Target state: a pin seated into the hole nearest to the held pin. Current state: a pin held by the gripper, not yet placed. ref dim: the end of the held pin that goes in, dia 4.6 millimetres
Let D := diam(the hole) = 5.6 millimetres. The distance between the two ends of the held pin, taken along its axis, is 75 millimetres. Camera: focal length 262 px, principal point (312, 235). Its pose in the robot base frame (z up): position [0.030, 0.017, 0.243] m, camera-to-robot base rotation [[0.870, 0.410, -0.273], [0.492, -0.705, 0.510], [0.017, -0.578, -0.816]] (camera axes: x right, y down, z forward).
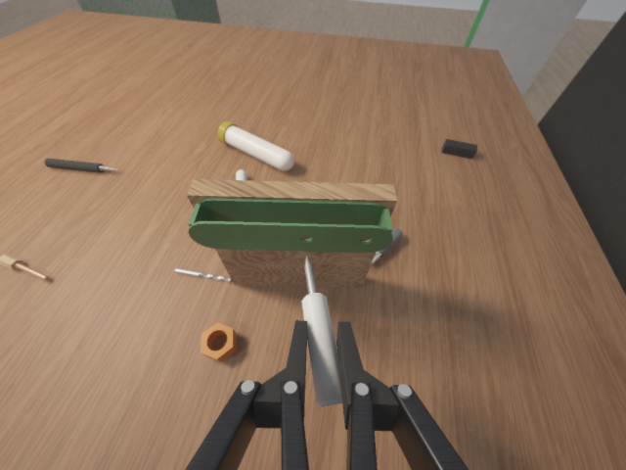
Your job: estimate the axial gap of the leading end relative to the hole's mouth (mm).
10 mm

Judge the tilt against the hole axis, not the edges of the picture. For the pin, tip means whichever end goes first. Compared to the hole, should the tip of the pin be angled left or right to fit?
Right.

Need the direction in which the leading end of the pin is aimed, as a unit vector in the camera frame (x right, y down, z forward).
[-0.16, -0.81, 0.56]

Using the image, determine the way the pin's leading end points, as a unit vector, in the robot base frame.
[-0.62, 0.78, 0.01]

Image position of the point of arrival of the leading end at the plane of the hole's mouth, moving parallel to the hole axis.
(307, 243)

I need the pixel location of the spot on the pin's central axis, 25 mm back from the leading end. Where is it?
(313, 296)

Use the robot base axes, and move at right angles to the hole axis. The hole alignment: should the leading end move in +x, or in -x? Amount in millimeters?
0 mm

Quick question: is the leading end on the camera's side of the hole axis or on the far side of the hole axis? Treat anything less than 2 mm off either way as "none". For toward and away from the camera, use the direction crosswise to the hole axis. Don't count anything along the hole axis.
Far side

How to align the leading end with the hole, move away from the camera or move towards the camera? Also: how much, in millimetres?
Towards, 4 mm

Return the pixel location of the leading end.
(306, 256)

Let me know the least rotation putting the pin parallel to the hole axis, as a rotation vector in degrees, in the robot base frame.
[-1, 0, -10]

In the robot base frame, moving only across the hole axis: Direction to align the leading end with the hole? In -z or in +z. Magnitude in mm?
+z, 4 mm

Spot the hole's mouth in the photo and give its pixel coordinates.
(306, 239)

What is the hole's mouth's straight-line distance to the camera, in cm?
15.8 cm

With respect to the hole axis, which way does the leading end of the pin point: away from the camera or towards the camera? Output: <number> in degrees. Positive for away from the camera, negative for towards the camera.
0

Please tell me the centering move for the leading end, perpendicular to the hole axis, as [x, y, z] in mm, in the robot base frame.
[-0.3, -0.2, 4.3]

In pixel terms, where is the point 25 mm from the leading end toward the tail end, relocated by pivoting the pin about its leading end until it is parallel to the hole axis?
(305, 296)

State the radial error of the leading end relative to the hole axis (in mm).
4 mm

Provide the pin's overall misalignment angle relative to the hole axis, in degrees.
10°
